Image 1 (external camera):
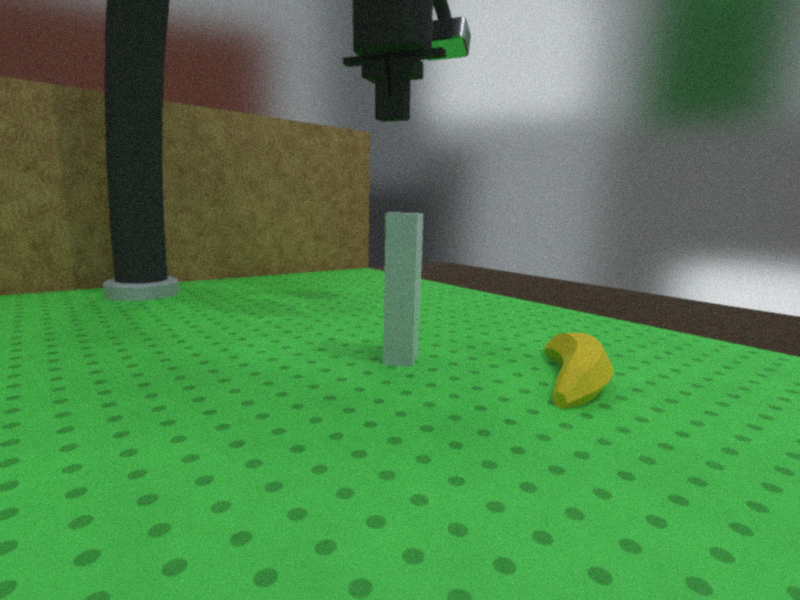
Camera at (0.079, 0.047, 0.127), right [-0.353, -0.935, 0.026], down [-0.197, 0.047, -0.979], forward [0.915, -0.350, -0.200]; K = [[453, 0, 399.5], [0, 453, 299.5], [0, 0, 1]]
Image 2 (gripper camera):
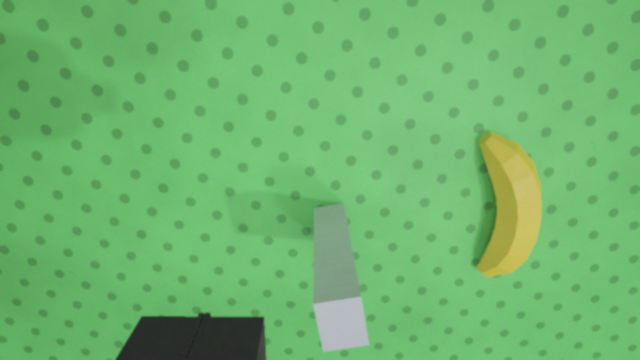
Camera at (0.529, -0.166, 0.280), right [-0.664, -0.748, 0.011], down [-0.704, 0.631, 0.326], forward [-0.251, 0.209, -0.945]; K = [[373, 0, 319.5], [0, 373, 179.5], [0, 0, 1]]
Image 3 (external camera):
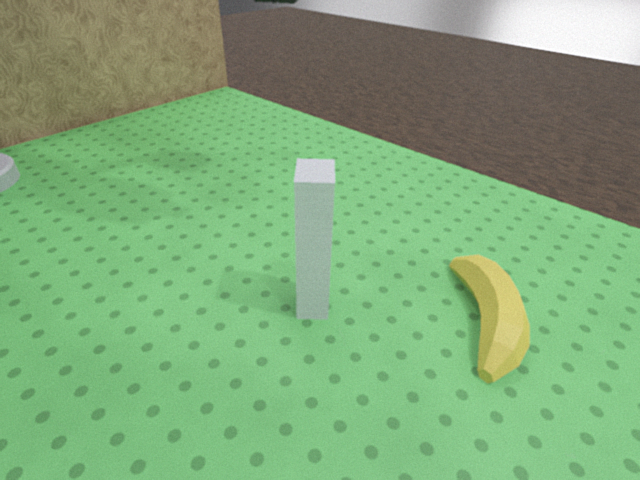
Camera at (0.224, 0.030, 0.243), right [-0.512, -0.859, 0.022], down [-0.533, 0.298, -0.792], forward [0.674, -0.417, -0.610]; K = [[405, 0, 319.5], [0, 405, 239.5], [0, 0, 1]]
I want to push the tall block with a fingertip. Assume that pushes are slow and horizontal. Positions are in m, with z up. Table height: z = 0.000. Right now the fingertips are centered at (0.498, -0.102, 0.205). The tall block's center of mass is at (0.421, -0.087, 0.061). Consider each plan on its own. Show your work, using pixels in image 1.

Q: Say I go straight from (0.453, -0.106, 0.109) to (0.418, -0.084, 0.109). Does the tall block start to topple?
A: Center of mass: (403, 288)
Path: (411, 227) to (403, 229)
The push is 0.109 m up, and the edge of the base is 0.015 m past the center of mass.
Tipping takes table friction over about 0.1, and most tables have more.
Answer: Yes

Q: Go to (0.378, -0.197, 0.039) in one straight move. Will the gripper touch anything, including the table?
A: Path of the gripper's tip: (392, 120) to (545, 318)
Height above the table: 0.205 m to 0.039 m
Nothing is in the way.
Answer: No

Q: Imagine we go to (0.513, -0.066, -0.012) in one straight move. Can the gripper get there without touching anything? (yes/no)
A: Path of the gripper's tip: (392, 120) to (350, 344)
Height above the table: 0.205 m to -0.012 m
After 0.209 m, a finger hits the table at (348, 335).
Answer: no

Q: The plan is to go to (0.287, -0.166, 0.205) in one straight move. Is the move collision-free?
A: Path of the gripper's tip: (392, 120) to (633, 67)
Height above the table: 0.205 m to 0.205 m
Nothing is in the way.
Answer: Yes
